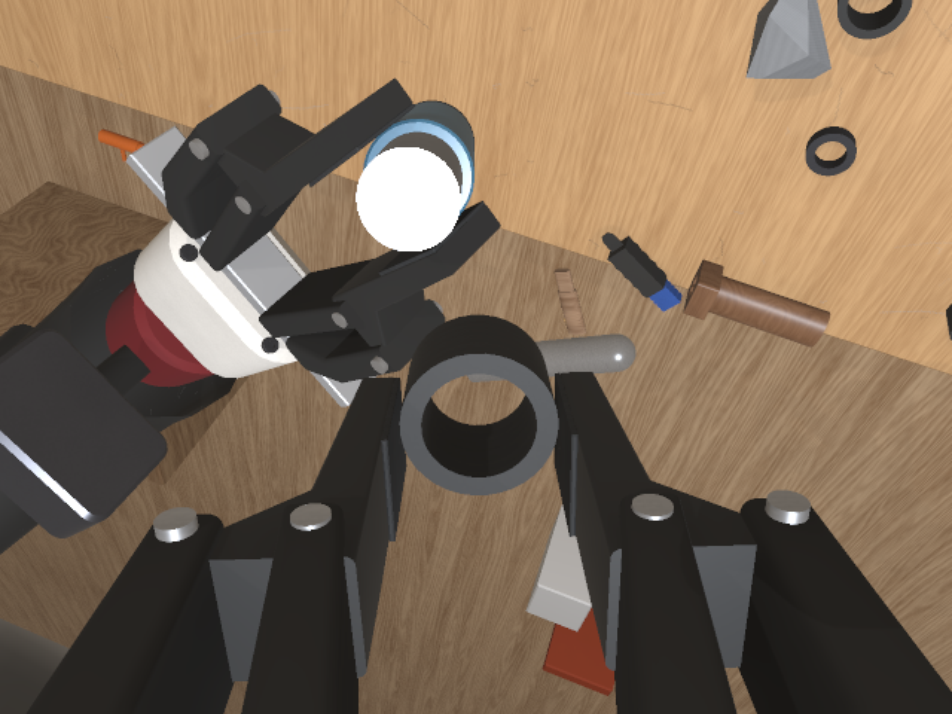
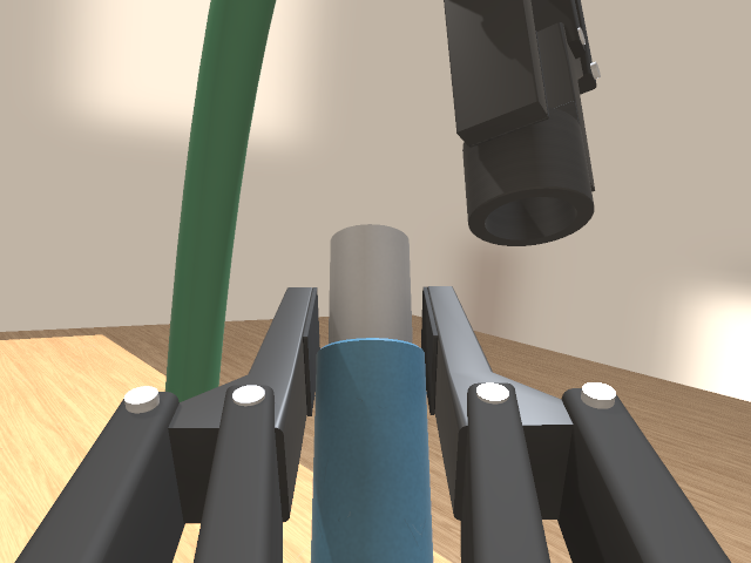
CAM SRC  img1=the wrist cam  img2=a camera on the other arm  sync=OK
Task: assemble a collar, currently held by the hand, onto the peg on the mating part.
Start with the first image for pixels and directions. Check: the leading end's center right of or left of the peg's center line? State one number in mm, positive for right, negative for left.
16.1
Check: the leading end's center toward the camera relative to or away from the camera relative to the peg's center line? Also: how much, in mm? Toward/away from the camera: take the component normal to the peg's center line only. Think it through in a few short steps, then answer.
The first image: leading end at x=477, y=379, peg at x=408, y=200
The second image: leading end at x=530, y=220, peg at x=369, y=242
Let g be the gap along the axis, d the offset away from the first image's camera, and s the offset to the right in the first image
s ≈ 16.1 mm
In the first image it looks 24.8 mm out along the axis: 0.2 g + 0.93 d - 0.3 s = 24.8
In the second image it looks 4.6 mm out along the axis: 0.9 g + 0.3 d - 0.32 s = 4.6
Solving: g = 0.2 mm, d = 31.8 mm
=> away, 31.8 mm
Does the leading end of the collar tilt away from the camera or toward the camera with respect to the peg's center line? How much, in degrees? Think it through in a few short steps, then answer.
Leading end at x=477, y=379
10 mm back along its center line: x=478, y=402
If it were straight, that would be at x=478, y=402
The difference has a component of 0.1 px toward the camera
At about 5.16 px/mm, that's 0.1 / 5.16 = 0.0 mm
Its tail end leans asin(0.0 / 10) = 0° that way
=> 0 degrees
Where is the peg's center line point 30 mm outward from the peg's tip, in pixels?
x=390, y=241
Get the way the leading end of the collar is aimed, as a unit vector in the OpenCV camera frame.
[-0.01, -0.37, 0.93]
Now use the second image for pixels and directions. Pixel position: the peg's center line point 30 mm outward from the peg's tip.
x=369, y=133
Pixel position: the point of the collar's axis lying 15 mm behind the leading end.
x=522, y=160
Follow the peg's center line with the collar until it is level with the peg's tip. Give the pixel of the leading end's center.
x=530, y=221
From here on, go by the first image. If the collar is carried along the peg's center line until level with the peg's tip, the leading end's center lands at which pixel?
x=477, y=379
